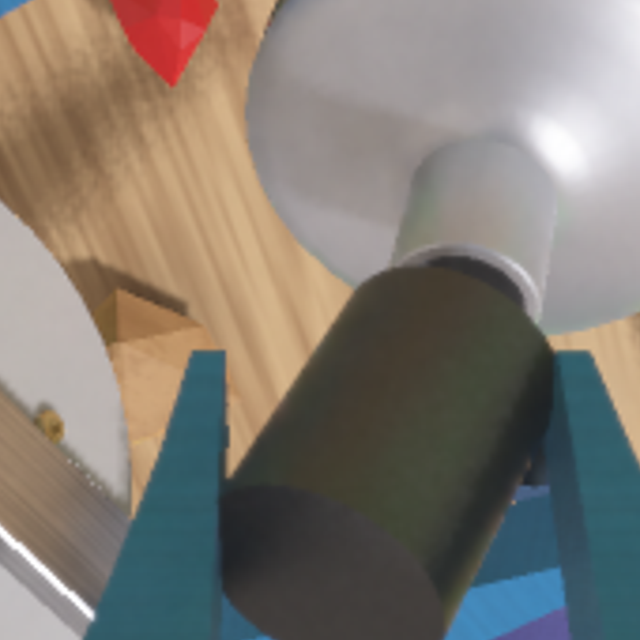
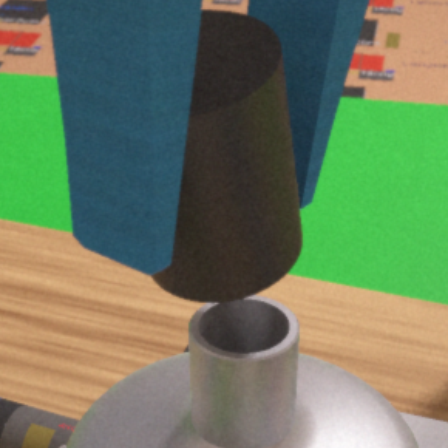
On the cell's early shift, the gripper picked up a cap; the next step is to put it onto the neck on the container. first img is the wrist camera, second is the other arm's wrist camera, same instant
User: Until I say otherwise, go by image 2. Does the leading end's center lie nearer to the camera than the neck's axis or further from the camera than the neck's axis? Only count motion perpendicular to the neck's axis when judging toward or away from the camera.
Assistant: Further

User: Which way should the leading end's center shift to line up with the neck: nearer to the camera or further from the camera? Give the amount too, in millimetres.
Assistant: 2.3 mm nearer

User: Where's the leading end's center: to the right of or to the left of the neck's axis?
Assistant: Left

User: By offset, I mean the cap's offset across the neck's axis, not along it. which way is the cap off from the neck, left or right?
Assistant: left

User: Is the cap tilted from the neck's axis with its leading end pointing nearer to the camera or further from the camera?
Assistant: Further

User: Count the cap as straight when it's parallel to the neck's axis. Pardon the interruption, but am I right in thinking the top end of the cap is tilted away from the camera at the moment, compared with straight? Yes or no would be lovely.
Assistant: No

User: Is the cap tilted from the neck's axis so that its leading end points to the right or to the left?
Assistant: Right

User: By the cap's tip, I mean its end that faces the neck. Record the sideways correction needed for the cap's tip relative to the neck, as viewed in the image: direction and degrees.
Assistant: Left, 8°

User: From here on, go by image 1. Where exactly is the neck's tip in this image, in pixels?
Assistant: (460, 305)

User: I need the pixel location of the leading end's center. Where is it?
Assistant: (450, 357)

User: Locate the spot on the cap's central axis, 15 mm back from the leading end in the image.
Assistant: (383, 473)

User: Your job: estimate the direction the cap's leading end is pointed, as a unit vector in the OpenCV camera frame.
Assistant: [0.42, -0.59, 0.68]

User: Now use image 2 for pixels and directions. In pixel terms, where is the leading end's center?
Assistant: (223, 247)

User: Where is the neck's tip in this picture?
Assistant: (244, 325)

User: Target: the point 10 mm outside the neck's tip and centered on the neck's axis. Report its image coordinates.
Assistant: (244, 261)

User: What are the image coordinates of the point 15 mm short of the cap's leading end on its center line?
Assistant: (205, 153)

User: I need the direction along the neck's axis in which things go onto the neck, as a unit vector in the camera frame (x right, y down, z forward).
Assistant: [0.01, 0.78, 0.62]

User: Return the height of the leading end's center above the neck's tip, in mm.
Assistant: 10.8

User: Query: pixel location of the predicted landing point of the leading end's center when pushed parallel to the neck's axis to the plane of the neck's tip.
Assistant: (223, 314)

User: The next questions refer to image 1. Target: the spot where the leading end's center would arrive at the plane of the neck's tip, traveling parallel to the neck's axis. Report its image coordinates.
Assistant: (466, 277)
